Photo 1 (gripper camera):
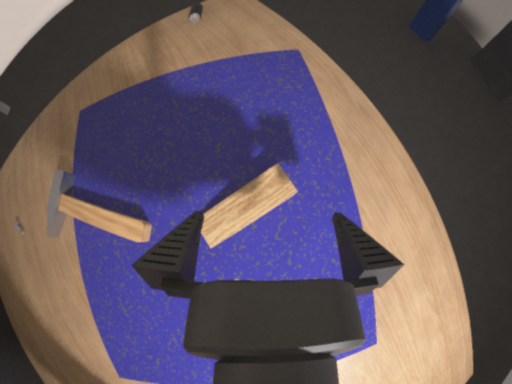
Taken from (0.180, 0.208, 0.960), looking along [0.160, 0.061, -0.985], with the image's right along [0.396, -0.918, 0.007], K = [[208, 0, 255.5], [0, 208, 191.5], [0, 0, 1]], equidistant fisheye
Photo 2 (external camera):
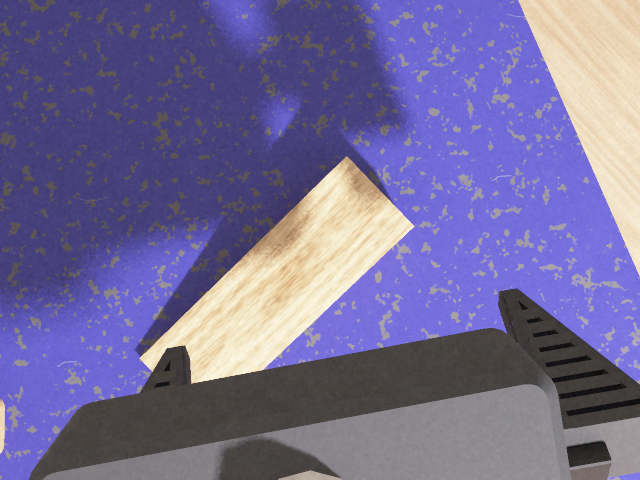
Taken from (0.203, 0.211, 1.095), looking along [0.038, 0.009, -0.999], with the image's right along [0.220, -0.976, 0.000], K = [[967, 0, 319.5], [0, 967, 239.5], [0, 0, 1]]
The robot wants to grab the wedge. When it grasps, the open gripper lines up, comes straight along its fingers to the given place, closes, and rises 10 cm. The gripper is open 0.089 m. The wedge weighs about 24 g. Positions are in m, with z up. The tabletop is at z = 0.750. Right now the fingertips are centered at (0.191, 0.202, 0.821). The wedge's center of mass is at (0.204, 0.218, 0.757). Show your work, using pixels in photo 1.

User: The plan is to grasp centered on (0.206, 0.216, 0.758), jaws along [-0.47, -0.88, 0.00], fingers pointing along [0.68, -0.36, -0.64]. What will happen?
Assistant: Open fingertips: (230, 165) and (286, 234)
Their height above the table: 0.008 m
Way in: clear.
The fingers overlap it by 0.012 m from their tips.
Width at the pads: 0.033 m
Once gripped, the pads press on it about 5° from head-on.
Weight: about 24 g
Center of mass: (254, 200)
The pads can hold that.
Answer: It's held firmly, and lifts cleanly.
